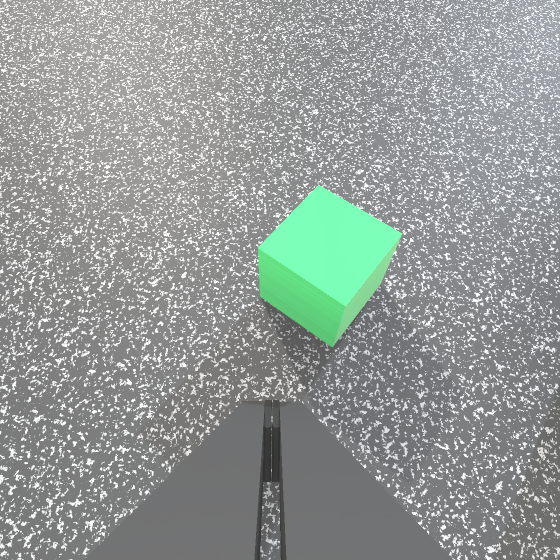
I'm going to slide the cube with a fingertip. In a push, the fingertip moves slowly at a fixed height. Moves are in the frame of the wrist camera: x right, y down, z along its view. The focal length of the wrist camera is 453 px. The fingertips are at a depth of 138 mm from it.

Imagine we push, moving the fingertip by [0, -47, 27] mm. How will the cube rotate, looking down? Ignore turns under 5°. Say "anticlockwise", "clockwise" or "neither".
clockwise

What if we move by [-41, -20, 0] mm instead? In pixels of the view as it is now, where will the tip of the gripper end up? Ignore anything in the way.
[137, 357]
